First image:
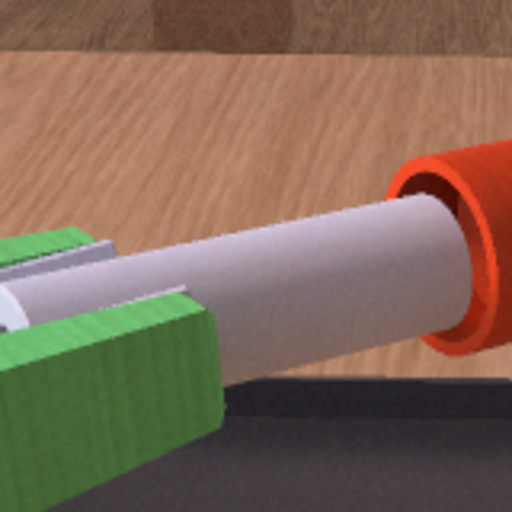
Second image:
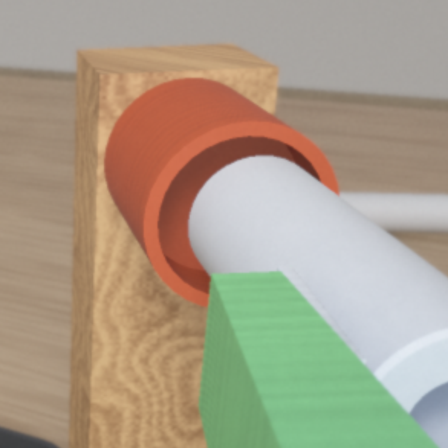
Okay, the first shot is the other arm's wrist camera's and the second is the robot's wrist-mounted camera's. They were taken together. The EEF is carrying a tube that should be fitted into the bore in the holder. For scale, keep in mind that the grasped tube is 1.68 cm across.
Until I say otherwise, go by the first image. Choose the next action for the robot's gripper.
It's lined up and straight, so push it straight in.
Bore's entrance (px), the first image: (437, 257)
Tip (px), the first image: (432, 262)
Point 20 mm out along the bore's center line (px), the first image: (298, 290)
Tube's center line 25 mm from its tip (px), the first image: (253, 304)
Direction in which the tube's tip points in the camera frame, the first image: [0.81, -0.24, 0.53]
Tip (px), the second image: (254, 221)
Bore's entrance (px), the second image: (241, 219)
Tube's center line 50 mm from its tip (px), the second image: (428, 396)
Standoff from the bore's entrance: 1.6 mm
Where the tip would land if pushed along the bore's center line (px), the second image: (251, 217)
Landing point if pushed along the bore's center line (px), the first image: (443, 259)
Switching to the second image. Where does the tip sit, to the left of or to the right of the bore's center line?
Right
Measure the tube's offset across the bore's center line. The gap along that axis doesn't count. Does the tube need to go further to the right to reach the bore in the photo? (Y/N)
N
